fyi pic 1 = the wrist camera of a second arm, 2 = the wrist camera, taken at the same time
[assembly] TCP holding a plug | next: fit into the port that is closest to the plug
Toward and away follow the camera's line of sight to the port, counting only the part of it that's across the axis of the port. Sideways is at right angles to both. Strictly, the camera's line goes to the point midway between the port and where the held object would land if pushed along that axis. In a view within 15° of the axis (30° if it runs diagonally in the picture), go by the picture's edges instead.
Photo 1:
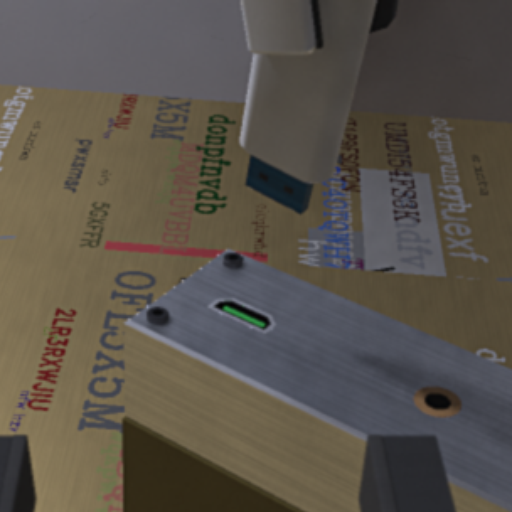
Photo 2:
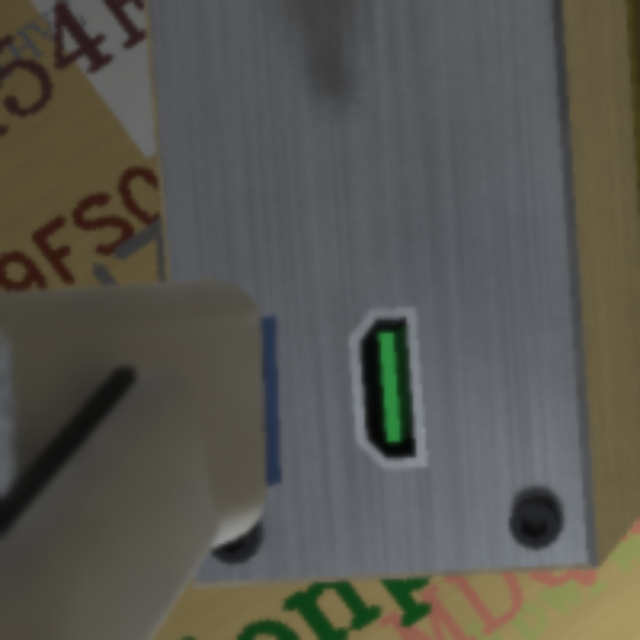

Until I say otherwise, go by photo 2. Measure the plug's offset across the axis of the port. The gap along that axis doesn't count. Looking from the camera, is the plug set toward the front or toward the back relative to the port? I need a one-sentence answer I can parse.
It is set toward the front.
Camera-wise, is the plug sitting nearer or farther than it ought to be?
nearer
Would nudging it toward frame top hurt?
Yes
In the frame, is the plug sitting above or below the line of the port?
Above
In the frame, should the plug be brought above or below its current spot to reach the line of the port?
Below
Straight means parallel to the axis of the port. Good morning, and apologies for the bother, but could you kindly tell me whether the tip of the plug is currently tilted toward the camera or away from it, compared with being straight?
Away
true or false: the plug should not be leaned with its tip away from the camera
true
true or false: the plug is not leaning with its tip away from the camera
false
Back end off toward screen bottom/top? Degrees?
Toward screen top, 5°
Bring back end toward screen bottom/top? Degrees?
Toward screen bottom, 5°
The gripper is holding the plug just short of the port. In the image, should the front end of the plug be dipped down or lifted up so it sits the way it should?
up
